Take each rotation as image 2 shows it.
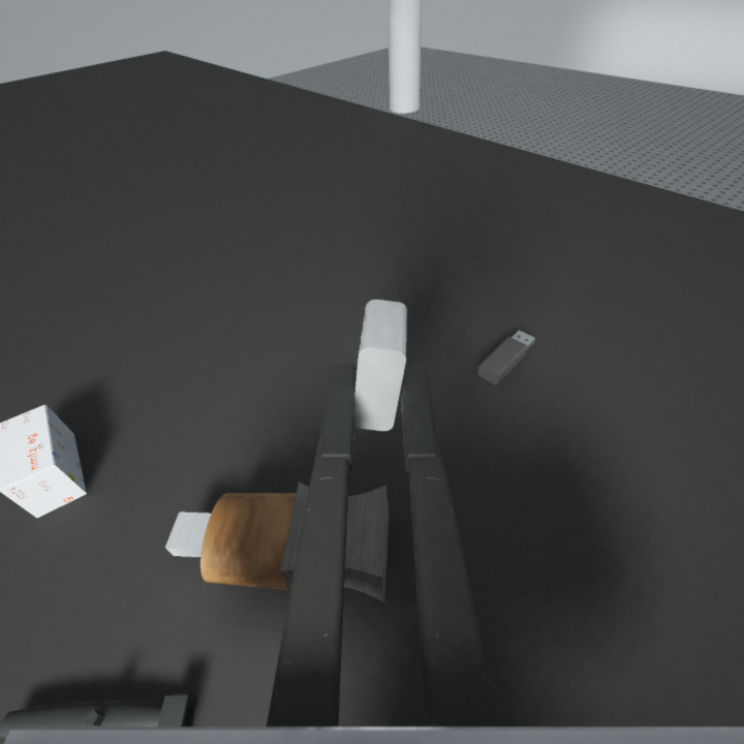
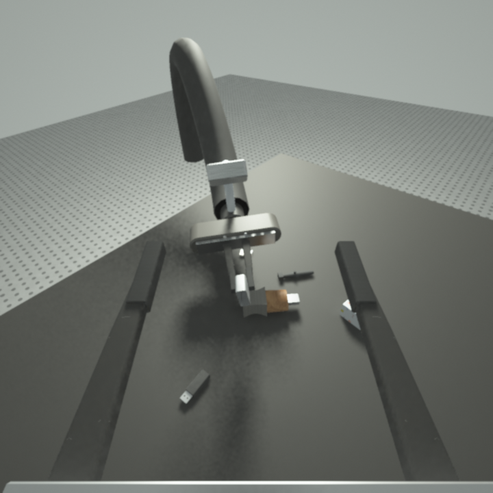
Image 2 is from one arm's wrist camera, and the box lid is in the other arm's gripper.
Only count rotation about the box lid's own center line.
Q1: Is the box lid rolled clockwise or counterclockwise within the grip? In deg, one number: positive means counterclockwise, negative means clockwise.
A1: 5

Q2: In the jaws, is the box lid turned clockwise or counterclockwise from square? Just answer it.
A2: Counterclockwise
